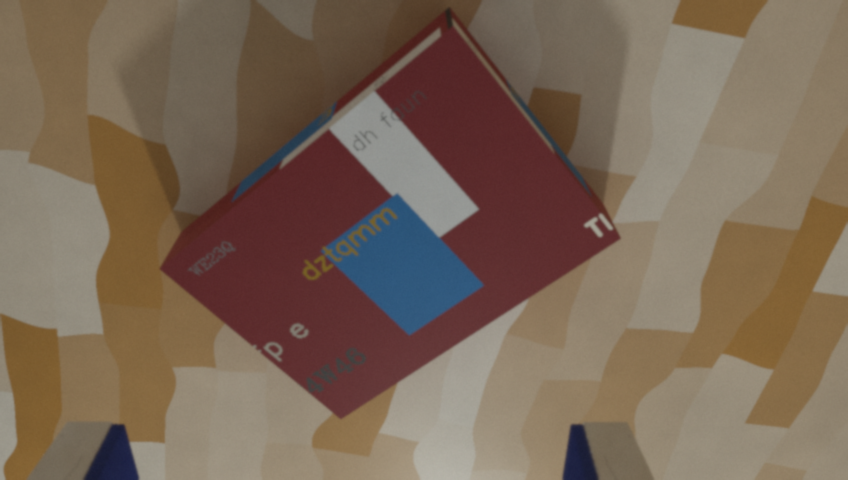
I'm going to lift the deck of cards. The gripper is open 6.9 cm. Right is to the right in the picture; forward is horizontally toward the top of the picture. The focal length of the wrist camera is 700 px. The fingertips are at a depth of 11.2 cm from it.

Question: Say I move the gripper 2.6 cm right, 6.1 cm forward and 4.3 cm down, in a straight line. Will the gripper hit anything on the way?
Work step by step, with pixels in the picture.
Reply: Path of the gripper's tip: (350, 450) to (506, 1)
Height above the table: 8.0 cm to 3.7 cm
Nothing is in the way.
Answer: No

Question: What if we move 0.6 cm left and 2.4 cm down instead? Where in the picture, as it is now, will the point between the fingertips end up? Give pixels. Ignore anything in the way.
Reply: (331, 353)

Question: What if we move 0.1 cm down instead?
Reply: (350, 445)

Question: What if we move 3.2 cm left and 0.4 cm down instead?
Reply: (159, 431)
